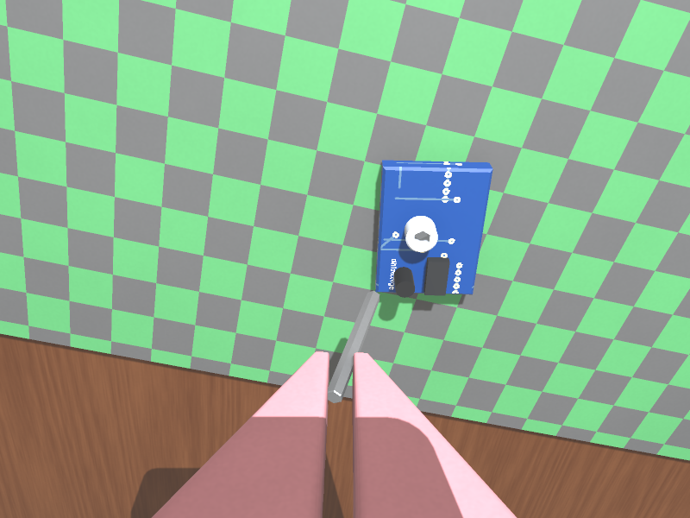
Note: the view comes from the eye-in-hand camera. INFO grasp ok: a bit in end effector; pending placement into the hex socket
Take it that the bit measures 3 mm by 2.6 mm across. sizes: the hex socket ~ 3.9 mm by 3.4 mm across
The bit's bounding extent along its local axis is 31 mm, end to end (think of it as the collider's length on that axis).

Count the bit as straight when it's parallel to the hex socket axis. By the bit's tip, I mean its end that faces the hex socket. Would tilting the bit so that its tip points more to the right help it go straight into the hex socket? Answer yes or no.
no
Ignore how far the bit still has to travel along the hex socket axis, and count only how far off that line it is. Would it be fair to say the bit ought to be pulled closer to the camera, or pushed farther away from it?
pulled
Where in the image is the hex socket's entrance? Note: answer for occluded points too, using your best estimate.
(422, 239)
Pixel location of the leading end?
(373, 296)
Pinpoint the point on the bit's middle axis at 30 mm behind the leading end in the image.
(334, 394)
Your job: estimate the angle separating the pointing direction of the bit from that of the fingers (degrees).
16°
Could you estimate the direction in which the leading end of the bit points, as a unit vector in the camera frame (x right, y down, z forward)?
[0.26, -0.50, 0.83]
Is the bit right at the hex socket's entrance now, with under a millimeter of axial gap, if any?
no
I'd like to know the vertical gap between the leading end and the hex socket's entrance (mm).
13 mm
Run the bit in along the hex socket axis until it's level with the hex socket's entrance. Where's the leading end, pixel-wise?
(372, 265)
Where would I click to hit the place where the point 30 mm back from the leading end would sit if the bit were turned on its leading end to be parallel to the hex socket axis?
(379, 397)
